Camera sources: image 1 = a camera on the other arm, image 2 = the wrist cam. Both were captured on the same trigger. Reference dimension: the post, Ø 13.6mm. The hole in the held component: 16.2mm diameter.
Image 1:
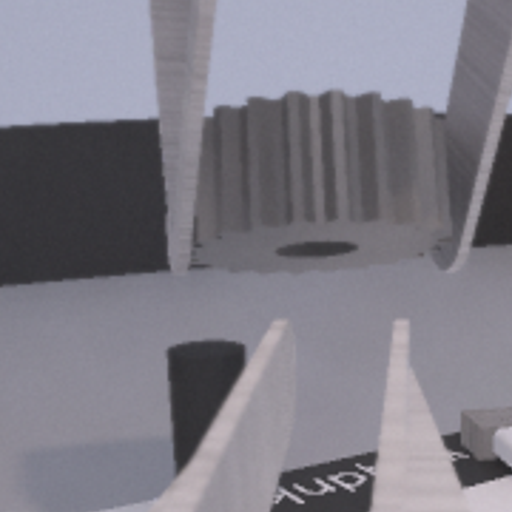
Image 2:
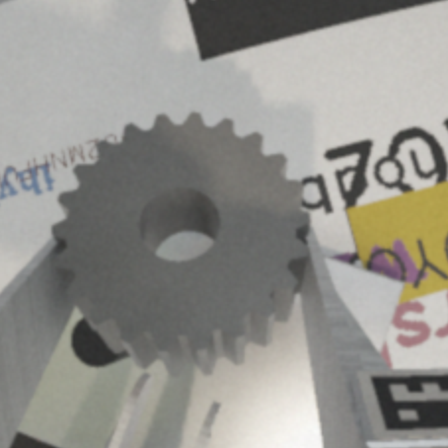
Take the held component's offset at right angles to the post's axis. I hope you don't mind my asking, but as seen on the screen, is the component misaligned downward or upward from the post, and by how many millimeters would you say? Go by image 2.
Upward, 18.7 mm
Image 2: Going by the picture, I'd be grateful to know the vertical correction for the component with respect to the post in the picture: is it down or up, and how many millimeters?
Down, 18.7 mm
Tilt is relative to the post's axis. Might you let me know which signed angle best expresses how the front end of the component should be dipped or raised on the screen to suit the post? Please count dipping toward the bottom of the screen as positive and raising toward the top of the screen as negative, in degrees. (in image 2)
-18°
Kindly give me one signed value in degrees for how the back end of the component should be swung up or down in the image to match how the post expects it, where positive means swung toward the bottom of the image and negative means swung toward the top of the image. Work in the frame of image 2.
+18°
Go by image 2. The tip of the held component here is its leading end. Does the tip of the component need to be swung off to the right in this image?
Yes.
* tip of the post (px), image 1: [206, 348]
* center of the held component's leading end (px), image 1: [316, 249]
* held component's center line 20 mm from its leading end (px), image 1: [311, 149]
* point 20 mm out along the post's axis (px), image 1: [201, 232]
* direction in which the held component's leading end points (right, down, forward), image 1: [0.07, 0.99, -0.10]
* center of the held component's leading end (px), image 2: [188, 264]
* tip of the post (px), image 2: [96, 340]
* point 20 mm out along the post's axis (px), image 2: [73, 346]
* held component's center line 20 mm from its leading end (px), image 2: [180, 229]
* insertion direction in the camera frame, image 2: [0.05, 0.07, 1.00]
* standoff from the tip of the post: 13.3 mm
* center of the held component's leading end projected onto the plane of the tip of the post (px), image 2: [195, 266]
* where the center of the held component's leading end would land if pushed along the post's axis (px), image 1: [318, 317]
